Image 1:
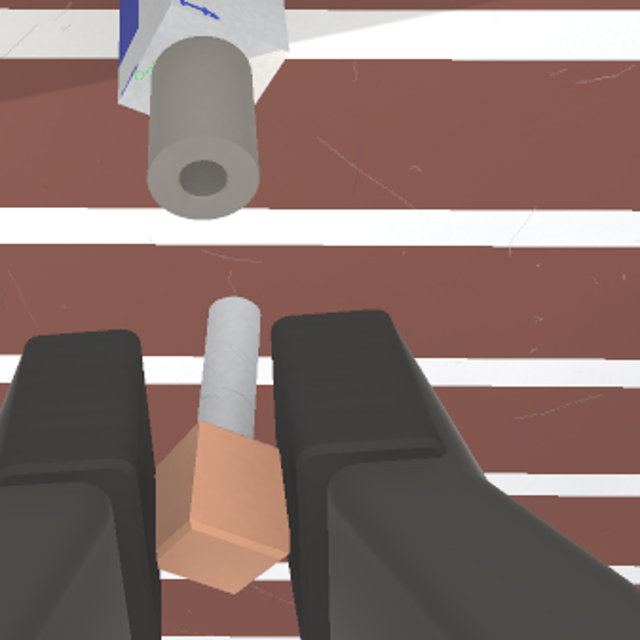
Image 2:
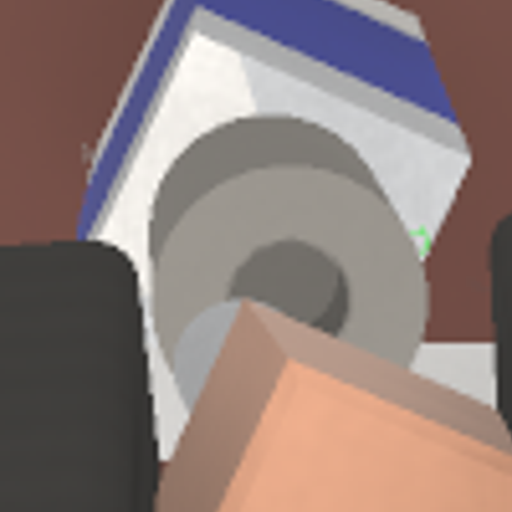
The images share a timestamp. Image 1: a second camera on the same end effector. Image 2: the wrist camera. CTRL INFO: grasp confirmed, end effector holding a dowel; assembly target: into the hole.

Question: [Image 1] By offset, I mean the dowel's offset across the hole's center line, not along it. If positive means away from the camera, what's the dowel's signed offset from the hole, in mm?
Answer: +1.4 mm
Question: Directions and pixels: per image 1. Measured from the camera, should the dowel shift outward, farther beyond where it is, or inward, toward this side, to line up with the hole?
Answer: Inward
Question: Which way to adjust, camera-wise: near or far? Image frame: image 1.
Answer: Near.
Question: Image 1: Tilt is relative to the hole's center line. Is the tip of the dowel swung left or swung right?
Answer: It's swung right.
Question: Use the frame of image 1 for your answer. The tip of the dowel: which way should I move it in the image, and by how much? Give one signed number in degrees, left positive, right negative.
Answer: 5°
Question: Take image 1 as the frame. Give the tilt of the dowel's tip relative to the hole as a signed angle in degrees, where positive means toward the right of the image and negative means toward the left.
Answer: +5°
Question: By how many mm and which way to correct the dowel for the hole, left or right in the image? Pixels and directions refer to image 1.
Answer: 3.1 mm left
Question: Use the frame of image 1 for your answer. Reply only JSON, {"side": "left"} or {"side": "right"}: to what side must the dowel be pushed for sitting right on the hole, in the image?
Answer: {"side": "left"}
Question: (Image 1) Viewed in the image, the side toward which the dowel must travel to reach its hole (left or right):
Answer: Left
